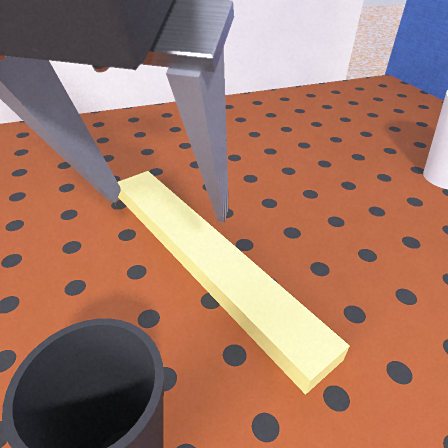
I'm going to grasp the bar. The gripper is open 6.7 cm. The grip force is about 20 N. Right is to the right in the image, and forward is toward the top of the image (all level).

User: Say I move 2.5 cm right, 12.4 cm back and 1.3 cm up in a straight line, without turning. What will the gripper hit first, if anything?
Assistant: Nothing
